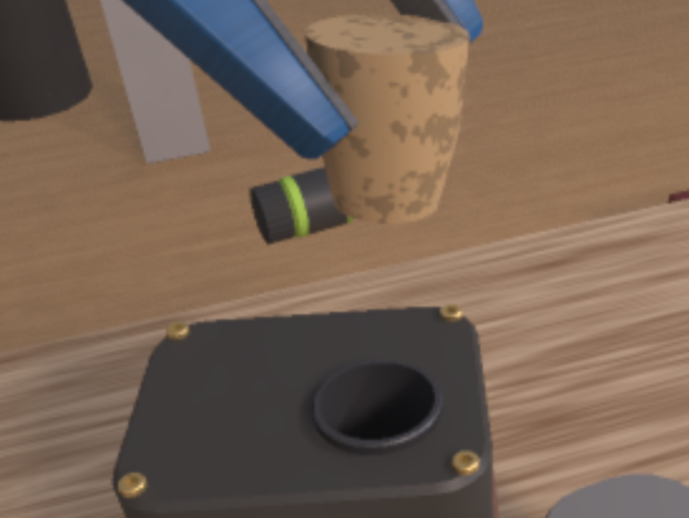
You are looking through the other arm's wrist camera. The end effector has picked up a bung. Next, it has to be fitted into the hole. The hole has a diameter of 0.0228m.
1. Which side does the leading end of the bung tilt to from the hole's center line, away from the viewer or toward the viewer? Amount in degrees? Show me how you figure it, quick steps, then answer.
Leading end at (386, 201)
20 mm back along its center line: (387, 72)
If it were straight, that would be at (374, 77)
The difference has a component of 5.1 px away from the viewer
At about 2.67 px/mm, that's 5.1 / 2.67 = 1.9 mm
Its top leans asin(1.9 / 20) = 5° that way, so its leading end points toward the viewer
So: Toward, 5°
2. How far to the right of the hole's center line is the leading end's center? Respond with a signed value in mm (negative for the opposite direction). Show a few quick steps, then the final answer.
Leading end at (386, 201), hole at (377, 399)
Gap along the axis ≈ 45.6 mm
Pushed straight in, it lands at (407, 414)
Its miss has a component of 28.6 px to the right
Scale that way ≈ 5.18 px/mm
Offset = 28.6 / 5.18 = 5.5 mm
So: +5.5
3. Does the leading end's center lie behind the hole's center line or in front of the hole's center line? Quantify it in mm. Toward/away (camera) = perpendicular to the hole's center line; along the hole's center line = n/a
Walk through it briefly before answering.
Leading end at (386, 201), hole at (377, 399)
Gap along the axis ≈ 45.6 mm
Pushed straight in, it lands at (407, 414)
Its miss has a component of 18.1 px toward the viewer
Scale that way ≈ 3.43 px/mm
Offset = 18.1 / 3.43 = 5.3 mm
So: In front, 5.3 mm
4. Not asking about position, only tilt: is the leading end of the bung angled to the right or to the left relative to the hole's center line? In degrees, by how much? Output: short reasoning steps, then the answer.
Leading end at (386, 201)
20 mm back along its center line: (387, 72)
If it were straight, that would be at (374, 77)
The difference has a component of 13.7 px to the right
At about 6.92 px/mm, that's 13.7 / 6.92 = 2.0 mm
Its top leans asin(2.0 / 20) = 6° that way, so its leading end points to the left
So: Left, 6°
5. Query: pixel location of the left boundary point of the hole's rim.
(319, 406)
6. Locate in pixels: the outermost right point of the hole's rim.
(434, 393)
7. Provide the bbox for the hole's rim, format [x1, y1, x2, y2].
[319, 362, 434, 440]
